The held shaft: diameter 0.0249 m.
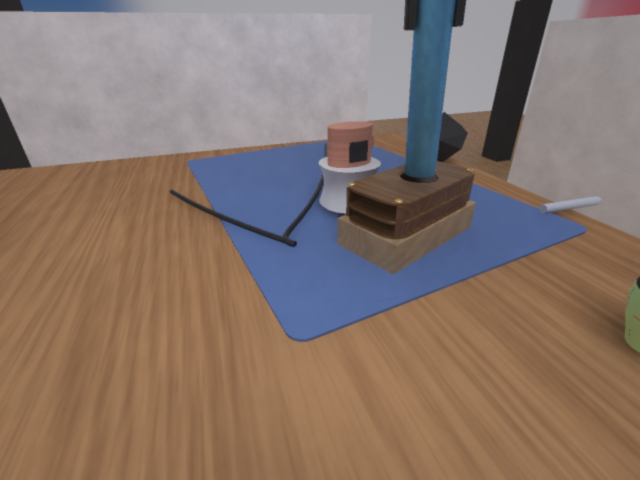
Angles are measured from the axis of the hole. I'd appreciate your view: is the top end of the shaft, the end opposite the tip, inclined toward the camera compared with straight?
Yes

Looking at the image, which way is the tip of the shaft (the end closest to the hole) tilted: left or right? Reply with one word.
right

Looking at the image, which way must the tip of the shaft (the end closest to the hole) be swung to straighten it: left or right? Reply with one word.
left

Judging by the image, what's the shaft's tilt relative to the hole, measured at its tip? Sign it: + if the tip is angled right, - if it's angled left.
2°
